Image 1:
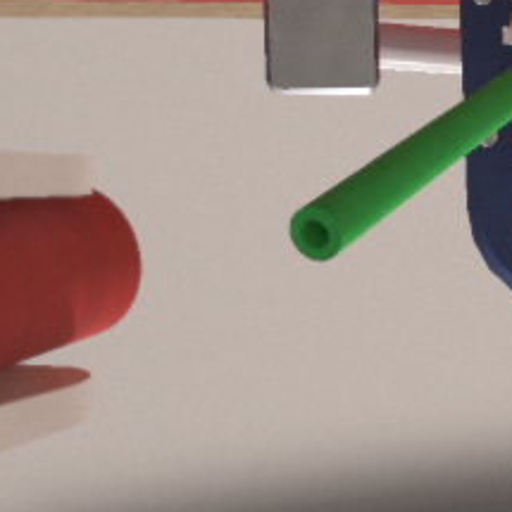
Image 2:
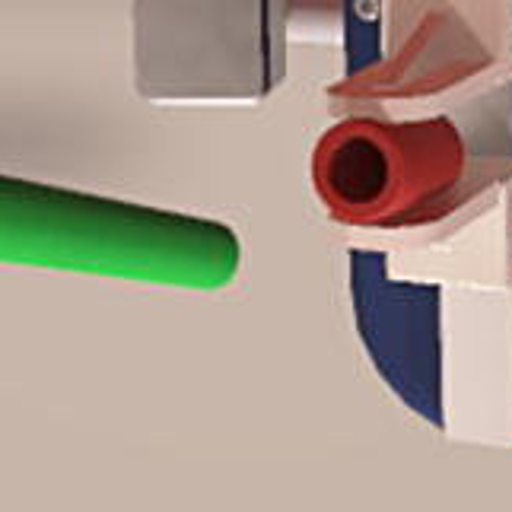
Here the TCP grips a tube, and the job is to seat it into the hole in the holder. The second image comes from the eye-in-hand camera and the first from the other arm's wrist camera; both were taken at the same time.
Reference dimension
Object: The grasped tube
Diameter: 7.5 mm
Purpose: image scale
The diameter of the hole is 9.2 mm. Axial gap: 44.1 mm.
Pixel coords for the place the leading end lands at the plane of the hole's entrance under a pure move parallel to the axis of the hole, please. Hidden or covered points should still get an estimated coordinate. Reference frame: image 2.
(357, 206)

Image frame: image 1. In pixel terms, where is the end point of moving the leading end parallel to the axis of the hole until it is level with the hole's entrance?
(77, 312)

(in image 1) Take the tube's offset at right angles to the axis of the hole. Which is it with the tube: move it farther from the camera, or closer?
Move it closer to the camera, 1.5 mm.

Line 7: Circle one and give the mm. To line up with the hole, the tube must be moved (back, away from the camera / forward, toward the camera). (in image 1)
Forward, toward the camera, 1.5 mm

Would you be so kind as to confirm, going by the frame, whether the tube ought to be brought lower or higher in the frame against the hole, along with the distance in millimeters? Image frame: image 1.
Higher, 4.6 mm

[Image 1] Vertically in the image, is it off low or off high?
Low

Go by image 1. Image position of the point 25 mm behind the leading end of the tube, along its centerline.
(404, 170)

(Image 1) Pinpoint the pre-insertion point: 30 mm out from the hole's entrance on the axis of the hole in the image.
(255, 212)

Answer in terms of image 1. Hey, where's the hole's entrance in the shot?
(76, 259)

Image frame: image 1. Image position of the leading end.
(315, 234)

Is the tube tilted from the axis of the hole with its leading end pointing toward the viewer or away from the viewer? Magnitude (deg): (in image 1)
8 degrees away

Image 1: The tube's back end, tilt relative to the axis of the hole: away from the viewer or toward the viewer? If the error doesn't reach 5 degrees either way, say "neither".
Toward

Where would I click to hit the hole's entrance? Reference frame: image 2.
(356, 170)

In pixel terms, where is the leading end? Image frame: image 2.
(210, 255)

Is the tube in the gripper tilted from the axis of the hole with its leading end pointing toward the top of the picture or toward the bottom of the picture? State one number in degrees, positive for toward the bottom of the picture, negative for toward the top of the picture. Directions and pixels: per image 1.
12

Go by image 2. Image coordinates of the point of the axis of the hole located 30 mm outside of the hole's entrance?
(263, 195)

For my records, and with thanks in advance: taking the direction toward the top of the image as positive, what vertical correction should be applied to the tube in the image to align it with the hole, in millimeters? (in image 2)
+4.6 mm

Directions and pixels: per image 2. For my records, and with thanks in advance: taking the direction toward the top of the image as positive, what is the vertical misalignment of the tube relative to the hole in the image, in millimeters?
-4.6 mm

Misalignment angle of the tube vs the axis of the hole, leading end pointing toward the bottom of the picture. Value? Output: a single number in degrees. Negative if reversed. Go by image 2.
14
